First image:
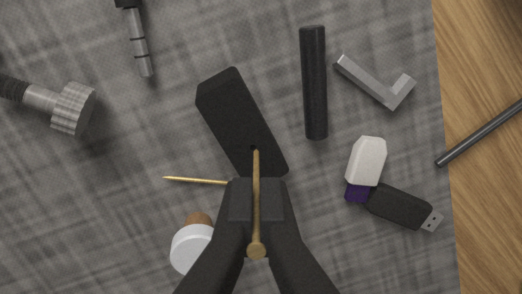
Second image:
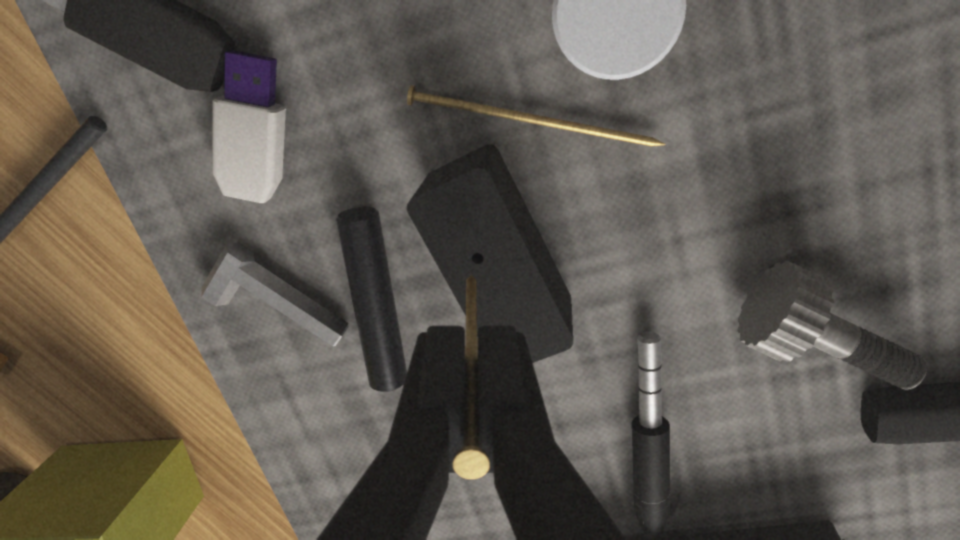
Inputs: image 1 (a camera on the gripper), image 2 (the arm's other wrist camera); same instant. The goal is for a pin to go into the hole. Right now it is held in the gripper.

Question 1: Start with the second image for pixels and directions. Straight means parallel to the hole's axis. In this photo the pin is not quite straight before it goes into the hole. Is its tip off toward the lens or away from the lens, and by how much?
Away from the lens, 2°
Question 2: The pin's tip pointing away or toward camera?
away
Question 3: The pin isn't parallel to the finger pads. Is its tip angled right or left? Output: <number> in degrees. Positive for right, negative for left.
0
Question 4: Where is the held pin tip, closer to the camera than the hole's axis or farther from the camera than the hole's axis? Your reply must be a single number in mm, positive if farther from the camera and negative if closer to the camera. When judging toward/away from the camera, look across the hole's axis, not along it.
1.9
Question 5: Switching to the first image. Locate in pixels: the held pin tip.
(256, 149)
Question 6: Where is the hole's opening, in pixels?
(252, 147)
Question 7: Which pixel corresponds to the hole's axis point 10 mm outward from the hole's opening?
(255, 156)
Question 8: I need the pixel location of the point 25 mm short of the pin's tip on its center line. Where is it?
(256, 176)
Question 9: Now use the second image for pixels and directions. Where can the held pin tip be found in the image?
(471, 275)
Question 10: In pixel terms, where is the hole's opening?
(477, 258)
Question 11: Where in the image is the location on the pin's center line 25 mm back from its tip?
(471, 326)
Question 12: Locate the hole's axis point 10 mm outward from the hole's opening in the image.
(472, 275)
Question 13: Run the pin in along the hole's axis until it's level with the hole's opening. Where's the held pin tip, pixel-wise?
(474, 265)
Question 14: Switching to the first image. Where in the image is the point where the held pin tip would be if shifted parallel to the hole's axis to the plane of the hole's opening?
(254, 143)
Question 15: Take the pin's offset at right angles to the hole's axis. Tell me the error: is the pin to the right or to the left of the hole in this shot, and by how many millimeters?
To the right, 1.2 millimeters
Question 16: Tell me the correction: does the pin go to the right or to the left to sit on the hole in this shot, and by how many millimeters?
To the left, 1.2 millimeters
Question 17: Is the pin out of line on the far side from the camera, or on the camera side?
On the camera side, 1.5 mm.
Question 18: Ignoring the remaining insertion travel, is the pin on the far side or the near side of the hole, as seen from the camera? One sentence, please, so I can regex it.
It is on the near side.
